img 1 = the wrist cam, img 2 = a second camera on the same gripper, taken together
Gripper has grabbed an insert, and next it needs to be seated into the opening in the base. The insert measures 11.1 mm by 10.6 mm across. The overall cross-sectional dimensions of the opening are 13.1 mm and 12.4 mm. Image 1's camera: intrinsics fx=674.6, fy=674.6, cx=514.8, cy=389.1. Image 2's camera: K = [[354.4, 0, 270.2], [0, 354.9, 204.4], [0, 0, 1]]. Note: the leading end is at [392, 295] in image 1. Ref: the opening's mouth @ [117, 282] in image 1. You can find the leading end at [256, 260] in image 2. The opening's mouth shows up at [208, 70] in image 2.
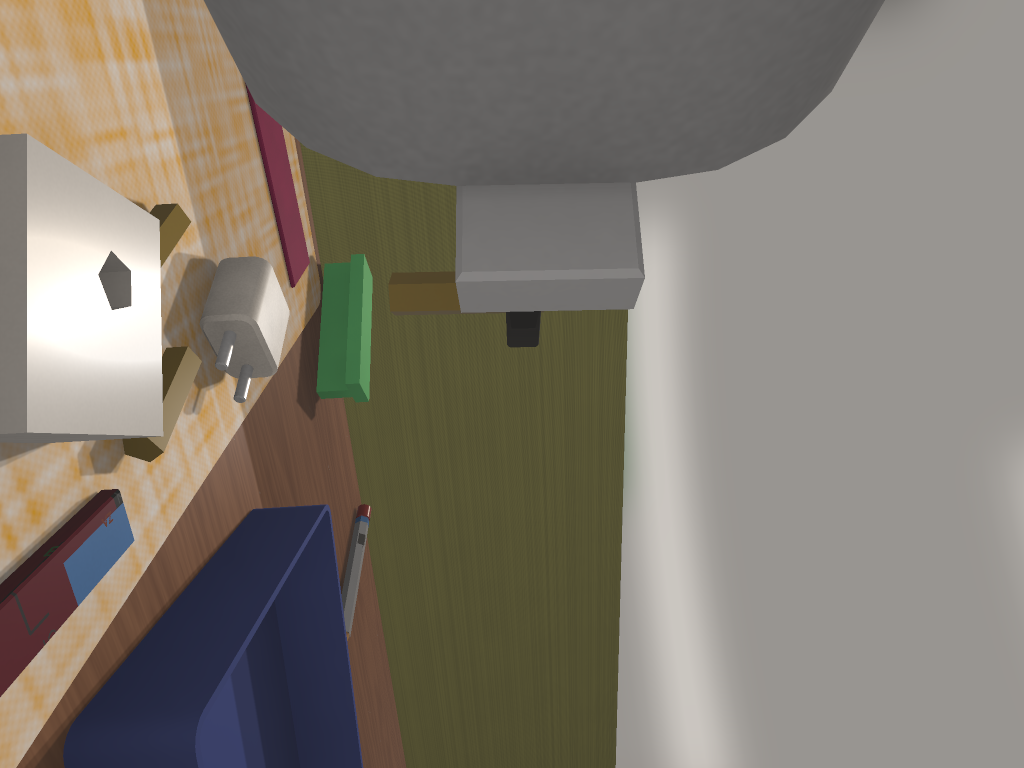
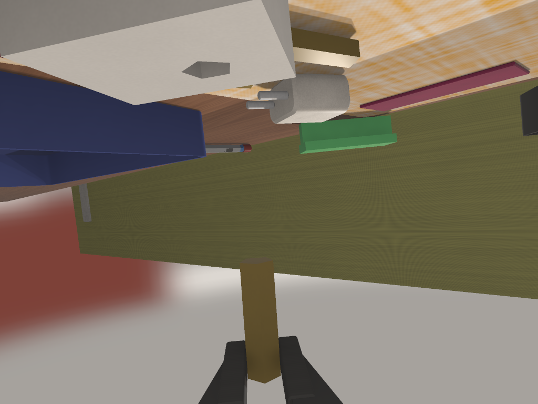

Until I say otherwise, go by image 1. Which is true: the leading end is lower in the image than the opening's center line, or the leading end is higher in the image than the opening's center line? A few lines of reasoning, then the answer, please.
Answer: Leading end at [392, 295], opening at [117, 282]
Gap along the axis ≈ 55.5 mm
Pushed straight in, it lands at [175, 307]
Its miss has a component of 28.0 px down in the image
Scale that way ≈ 4.29 px/mm
Offset = 28.0 / 4.29 = 6.5 mm
So: lower

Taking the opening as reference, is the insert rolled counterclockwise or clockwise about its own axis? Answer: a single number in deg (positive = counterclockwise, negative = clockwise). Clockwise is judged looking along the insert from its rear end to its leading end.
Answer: -15

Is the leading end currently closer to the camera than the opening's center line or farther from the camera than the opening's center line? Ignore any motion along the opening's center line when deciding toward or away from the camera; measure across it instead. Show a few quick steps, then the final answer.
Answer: Image 1: leading end at [392, 295], opening at [117, 282]
Image 2: leading end at [256, 260], opening at [208, 70]
Let g be the gap along the axis, d the offset away from image 1's camera, and s the offset downward in image 1
s ≈ 6.5 mm
In image 1 it looks 60.8 mm out along the axis: 0.88 g + 0.48 d - 0.01 s = 60.8
In image 2 it looks 8.6 mm across the axis (right is positive): 0.55 d - 0.83 s = 8.6
Solving: g = 55.3 mm, d = 25.4 mm
So: farther
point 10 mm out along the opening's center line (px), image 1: [163, 280]
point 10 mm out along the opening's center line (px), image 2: [212, 109]
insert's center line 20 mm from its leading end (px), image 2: [260, 319]
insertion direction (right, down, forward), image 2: [-0.11, -0.99, -0.04]
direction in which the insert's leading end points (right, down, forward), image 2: [-0.07, -1.00, -0.04]
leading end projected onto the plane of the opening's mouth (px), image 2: [237, 94]

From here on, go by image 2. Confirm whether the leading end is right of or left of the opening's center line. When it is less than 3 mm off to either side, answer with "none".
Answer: right

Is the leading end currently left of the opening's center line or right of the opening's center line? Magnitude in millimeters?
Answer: 7.6 mm right
